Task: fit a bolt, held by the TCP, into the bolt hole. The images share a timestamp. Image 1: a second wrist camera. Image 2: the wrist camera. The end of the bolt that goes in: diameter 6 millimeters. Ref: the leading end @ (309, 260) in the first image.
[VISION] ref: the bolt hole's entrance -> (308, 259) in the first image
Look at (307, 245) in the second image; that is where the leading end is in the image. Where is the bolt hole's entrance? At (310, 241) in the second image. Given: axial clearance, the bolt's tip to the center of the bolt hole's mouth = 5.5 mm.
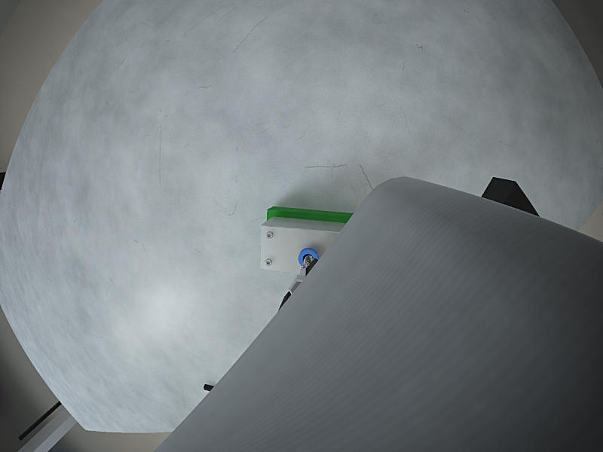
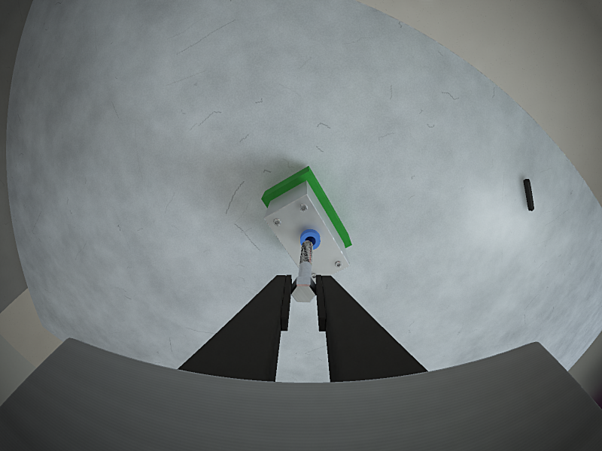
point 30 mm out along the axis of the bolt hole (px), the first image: (301, 280)
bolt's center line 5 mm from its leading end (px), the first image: (308, 263)
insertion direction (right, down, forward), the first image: [0.13, -0.17, 0.98]
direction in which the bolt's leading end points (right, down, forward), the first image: [0.10, -0.13, 0.99]
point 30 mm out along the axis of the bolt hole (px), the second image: (311, 271)
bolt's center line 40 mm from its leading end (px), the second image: (303, 291)
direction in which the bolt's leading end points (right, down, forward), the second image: [0.06, -0.37, 0.93]
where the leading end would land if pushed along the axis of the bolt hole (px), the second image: (307, 240)
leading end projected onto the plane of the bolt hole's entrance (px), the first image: (310, 257)
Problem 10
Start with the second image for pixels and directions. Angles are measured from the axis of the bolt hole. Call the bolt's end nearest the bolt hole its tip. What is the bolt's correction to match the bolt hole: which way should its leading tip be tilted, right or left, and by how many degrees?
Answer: Left, 3 degrees
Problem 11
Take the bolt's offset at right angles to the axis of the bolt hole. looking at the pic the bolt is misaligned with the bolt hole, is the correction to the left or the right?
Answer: to the right
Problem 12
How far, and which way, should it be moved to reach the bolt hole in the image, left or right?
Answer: 1.7 mm right
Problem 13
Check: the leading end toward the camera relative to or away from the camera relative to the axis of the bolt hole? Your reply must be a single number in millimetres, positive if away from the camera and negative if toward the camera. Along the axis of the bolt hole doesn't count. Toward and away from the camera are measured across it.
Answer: -0.5
